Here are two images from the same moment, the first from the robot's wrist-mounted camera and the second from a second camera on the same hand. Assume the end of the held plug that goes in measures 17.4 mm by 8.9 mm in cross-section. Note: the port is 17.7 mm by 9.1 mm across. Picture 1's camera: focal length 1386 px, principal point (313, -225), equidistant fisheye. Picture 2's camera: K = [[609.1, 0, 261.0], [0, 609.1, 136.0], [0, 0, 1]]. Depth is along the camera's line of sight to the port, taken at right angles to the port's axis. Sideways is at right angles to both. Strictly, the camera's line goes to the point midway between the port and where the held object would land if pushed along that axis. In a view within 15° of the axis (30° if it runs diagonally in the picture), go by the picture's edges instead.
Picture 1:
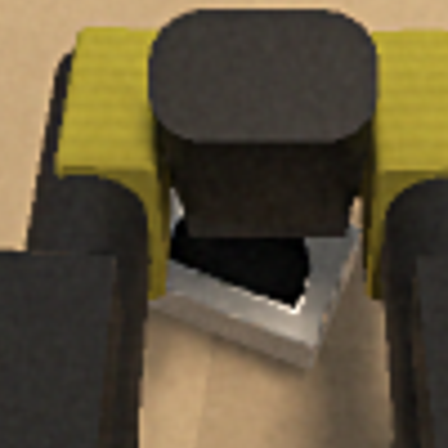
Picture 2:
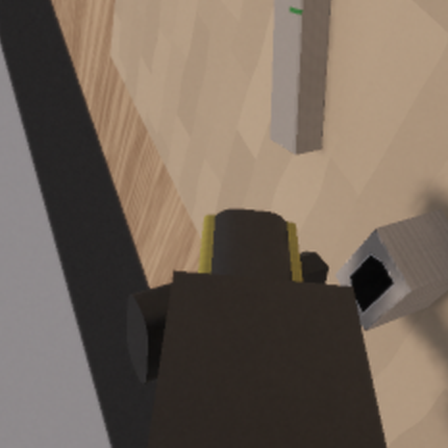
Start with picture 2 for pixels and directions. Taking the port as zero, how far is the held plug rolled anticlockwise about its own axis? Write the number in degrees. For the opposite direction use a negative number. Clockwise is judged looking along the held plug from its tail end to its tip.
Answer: 22
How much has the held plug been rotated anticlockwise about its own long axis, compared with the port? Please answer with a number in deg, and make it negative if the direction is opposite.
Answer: 22
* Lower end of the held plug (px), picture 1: (268, 199)
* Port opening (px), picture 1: (242, 250)
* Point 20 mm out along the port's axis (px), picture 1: (235, 211)
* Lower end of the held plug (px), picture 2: (312, 282)
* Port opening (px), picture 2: (368, 282)
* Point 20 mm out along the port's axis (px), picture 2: (301, 305)
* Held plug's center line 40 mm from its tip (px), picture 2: (151, 334)
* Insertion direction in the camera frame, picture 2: [0.87, -0.16, 0.47]
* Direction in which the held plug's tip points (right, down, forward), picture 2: [0.86, -0.15, 0.48]
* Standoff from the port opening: 15.9 mm
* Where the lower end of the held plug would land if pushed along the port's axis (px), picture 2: (365, 265)
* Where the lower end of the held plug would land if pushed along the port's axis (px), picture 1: (270, 230)
